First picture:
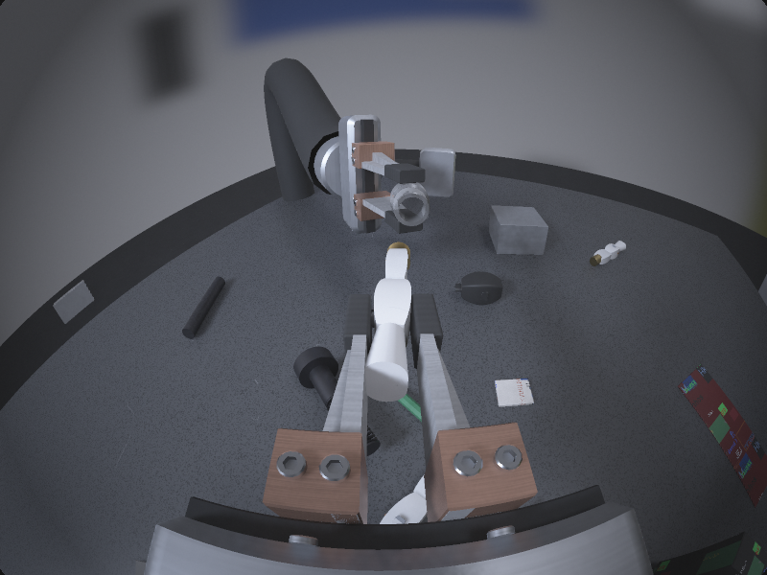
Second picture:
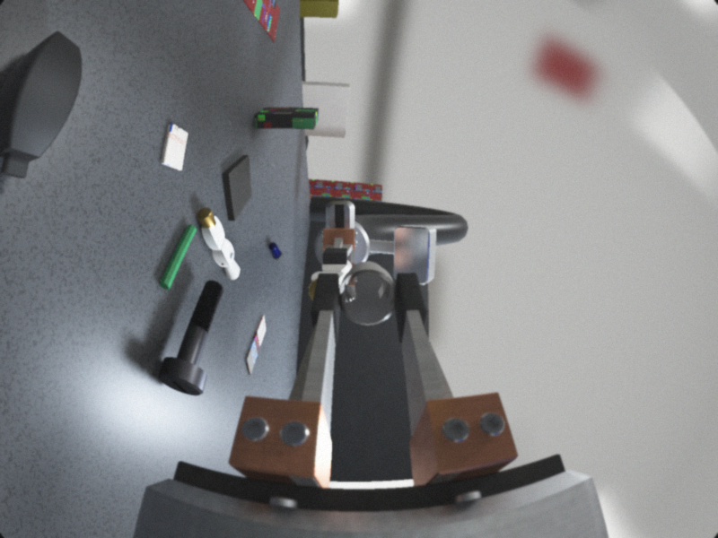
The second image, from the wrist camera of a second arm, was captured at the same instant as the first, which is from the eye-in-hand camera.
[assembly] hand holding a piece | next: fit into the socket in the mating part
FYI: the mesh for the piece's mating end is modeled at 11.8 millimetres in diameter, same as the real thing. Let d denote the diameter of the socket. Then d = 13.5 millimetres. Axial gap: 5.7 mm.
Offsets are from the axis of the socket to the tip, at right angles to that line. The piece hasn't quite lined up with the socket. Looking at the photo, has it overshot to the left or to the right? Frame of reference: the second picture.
It has overshot to the left.
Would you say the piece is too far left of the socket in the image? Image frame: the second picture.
Yes
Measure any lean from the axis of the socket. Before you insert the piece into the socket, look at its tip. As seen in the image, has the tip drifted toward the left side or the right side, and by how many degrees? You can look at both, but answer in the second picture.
The left side, 3.5 degrees
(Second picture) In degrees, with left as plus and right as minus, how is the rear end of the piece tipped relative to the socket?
-3.5°
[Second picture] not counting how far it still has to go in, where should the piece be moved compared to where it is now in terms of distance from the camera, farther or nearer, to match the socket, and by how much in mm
nearer, 11 mm
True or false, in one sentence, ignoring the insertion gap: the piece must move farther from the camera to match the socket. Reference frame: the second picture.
False, it must not move farther from the camera.
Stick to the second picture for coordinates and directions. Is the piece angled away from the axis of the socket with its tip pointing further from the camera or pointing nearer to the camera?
nearer
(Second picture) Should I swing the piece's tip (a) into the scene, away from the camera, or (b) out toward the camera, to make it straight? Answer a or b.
a
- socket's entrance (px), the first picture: (412, 210)
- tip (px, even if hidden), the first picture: (398, 252)
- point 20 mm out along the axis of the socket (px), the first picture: (415, 223)
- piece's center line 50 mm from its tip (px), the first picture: (393, 306)
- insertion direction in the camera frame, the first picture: [0.00, -0.54, 0.84]
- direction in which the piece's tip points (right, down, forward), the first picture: [0.09, -0.50, 0.86]
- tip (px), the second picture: (320, 291)
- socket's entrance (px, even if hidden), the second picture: (366, 281)
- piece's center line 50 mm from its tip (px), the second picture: (334, 274)
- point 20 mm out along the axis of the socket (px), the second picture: (365, 271)
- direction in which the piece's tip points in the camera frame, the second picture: [-0.05, 0.14, -0.99]
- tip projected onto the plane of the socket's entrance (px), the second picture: (318, 295)
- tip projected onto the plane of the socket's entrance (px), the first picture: (398, 247)
